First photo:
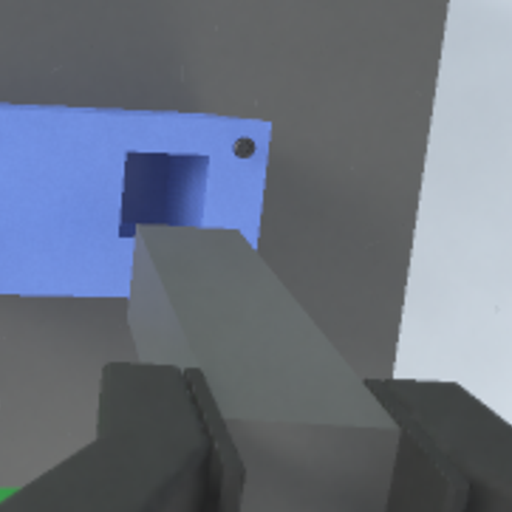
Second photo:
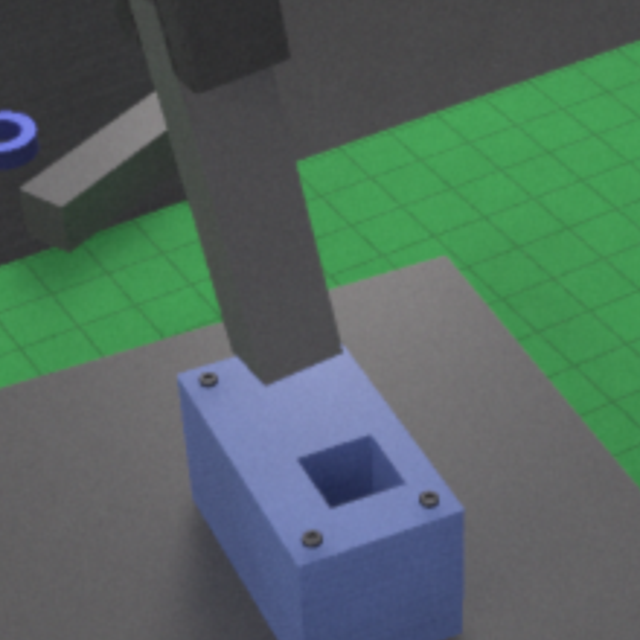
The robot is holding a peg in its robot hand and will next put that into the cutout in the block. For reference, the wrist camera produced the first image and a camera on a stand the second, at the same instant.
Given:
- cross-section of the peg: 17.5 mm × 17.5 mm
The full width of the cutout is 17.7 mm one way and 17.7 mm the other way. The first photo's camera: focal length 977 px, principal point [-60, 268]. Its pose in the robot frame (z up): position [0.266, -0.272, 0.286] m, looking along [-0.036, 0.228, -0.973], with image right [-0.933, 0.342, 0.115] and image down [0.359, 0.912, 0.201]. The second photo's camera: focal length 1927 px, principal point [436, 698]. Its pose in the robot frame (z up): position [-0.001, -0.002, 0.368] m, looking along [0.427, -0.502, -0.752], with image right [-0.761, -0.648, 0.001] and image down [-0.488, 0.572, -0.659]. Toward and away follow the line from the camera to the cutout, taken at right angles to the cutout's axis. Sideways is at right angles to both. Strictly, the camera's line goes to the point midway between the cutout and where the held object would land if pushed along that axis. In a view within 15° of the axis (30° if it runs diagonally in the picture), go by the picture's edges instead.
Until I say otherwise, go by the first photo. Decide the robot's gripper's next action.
Tilt the peg's back end 10° up in the image and 8° farther from the camera, pivoting on its tip. Shift the peg 11.8 mm up in the image and 2.2 mm farther from the camera. Then guide it straight in.
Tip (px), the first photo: [181, 274]
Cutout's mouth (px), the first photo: [163, 196]
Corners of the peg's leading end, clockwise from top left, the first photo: [136, 223], [237, 229], [226, 323], [127, 318]
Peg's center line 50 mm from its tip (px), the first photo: [242, 392]
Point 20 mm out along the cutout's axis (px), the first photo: [200, 210]
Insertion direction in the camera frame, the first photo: [-0.11, -0.20, 0.97]
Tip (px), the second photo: [287, 352]
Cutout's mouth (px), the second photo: [351, 471]
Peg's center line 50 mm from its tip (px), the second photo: [224, 120]
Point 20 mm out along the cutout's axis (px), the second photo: [347, 398]
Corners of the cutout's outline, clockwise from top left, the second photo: [296, 458], [371, 434], [406, 483], [330, 509]
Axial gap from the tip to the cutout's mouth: 30.8 mm
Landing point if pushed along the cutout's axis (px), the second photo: [295, 466]
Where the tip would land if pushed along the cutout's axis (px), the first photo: [128, 243]
